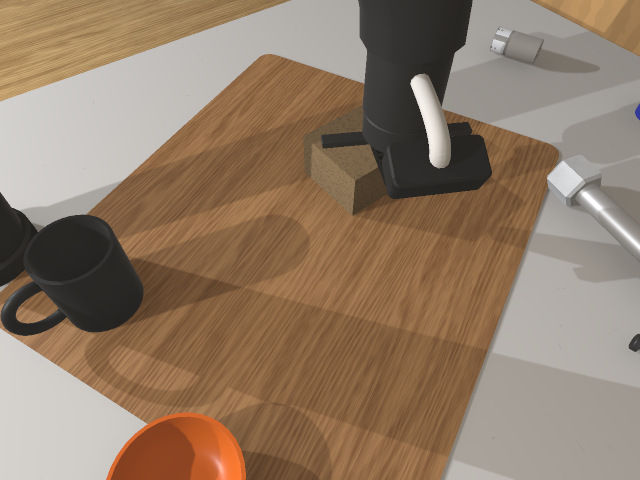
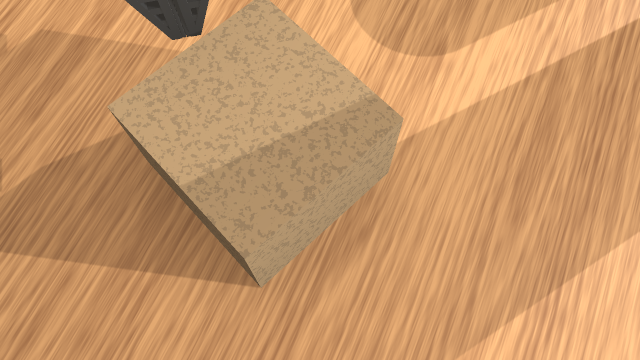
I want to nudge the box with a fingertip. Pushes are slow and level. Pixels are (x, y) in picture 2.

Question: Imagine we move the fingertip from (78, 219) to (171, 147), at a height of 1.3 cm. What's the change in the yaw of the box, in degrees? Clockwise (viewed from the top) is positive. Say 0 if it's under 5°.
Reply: 24
